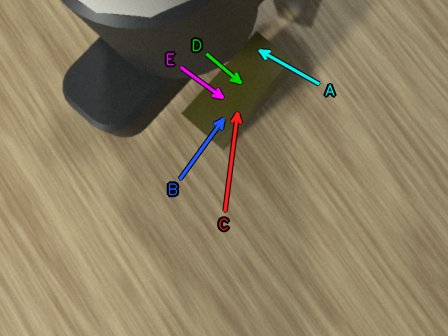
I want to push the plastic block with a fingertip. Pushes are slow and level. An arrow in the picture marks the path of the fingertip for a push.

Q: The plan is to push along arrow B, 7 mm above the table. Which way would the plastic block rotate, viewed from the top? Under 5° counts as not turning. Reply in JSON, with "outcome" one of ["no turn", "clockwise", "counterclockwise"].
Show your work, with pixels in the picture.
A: The push goes from [180, 178] to [222, 119].
In the picture, it goes mostly up.
The center of mass is at [239, 92].
The push's line passes through the center of mass.
Pushing up, through the center of mass, slides it with almost no turn.
Answer: {"outcome": "no turn"}
